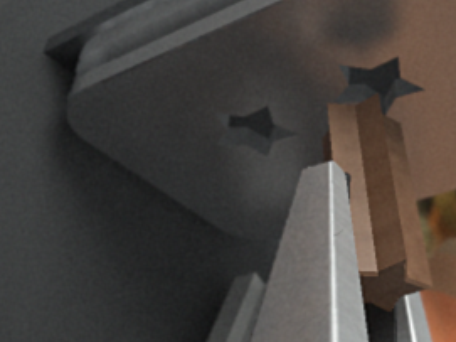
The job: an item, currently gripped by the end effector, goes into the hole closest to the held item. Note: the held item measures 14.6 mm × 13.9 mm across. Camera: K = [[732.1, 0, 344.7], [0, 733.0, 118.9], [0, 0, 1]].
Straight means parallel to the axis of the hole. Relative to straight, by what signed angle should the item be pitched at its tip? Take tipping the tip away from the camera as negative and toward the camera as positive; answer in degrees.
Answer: +7.5°
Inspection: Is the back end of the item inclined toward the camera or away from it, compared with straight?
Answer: The back end is inclined 7.5° toward the camera.
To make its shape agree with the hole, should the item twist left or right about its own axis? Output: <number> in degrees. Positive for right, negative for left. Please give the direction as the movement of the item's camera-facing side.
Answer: -2.2
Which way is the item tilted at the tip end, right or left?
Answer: Left
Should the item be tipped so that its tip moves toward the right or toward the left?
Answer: Its tip should move toward the right.
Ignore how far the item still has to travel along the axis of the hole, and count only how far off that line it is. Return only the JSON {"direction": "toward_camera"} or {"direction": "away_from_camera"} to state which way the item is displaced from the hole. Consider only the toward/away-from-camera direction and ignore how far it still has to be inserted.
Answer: {"direction": "toward_camera"}
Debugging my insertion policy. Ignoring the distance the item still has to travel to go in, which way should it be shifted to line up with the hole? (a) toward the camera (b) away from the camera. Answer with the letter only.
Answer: b
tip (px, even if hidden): (358,120)
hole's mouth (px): (376,86)
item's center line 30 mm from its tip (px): (378,261)
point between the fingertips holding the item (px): (356,199)
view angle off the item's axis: 46.0°
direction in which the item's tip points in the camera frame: [-0.09, -0.71, 0.70]
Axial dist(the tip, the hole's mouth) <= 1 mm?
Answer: no
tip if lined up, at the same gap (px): (377,130)
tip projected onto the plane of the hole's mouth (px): (358,75)
